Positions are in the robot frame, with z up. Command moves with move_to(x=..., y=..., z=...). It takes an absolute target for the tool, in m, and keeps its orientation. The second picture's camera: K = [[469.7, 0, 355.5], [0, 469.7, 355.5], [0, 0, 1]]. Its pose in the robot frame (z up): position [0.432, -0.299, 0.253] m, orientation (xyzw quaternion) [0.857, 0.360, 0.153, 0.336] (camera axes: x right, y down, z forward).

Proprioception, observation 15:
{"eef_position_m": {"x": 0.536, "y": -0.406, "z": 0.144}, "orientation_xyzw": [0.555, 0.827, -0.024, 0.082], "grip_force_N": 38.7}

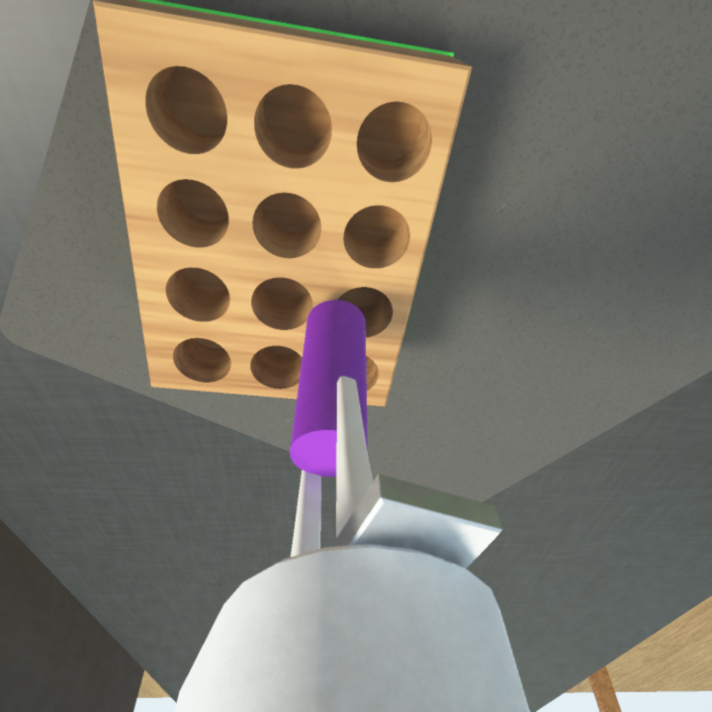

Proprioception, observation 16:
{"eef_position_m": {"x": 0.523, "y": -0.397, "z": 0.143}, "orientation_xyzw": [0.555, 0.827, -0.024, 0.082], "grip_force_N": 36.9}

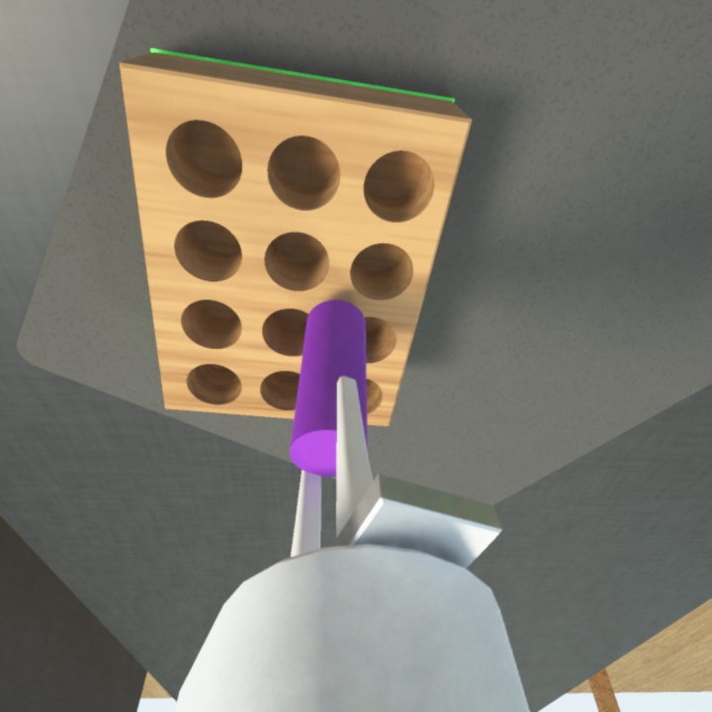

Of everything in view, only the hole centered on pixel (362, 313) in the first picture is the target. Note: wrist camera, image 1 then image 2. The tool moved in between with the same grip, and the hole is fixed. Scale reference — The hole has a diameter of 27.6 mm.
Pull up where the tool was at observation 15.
{"x": 0.536, "y": -0.406, "z": 0.144}
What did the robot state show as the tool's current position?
{"x": 0.523, "y": -0.397, "z": 0.143}
